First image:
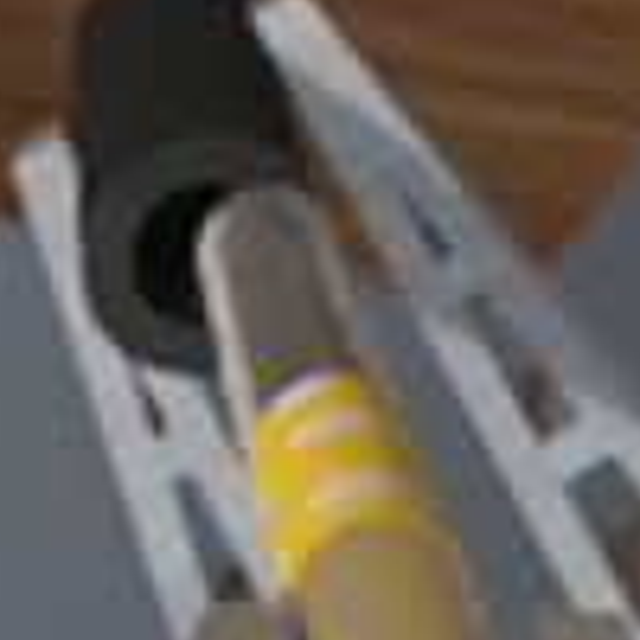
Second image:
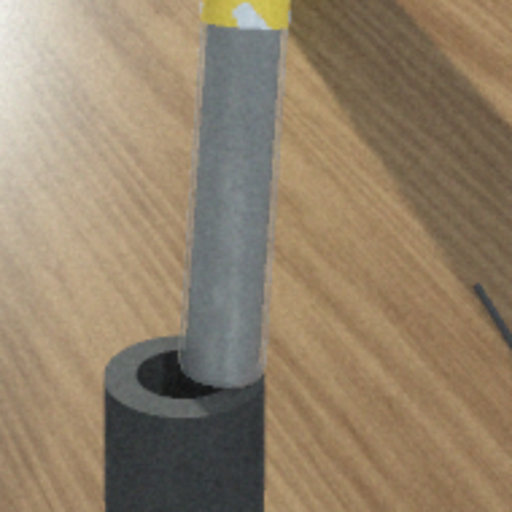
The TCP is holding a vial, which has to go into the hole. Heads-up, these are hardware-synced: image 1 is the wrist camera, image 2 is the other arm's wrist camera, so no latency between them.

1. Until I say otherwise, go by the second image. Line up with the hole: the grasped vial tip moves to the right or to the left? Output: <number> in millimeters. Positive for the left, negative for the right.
4

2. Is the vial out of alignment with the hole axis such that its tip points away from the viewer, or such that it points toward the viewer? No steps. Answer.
Toward

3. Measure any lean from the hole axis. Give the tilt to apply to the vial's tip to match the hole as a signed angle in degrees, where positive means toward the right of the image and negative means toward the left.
+4°
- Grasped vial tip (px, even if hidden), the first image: (263, 248)
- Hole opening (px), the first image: (203, 255)
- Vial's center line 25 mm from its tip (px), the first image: (308, 391)
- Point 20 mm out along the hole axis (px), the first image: (225, 407)
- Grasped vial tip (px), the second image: (221, 370)
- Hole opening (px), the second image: (184, 373)
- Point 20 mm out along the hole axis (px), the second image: (183, 180)
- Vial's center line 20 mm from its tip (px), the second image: (234, 170)
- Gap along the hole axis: 1 mm
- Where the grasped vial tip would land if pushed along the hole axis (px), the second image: (221, 380)
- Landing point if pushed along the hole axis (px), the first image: (262, 241)

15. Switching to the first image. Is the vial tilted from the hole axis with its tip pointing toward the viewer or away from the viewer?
Away
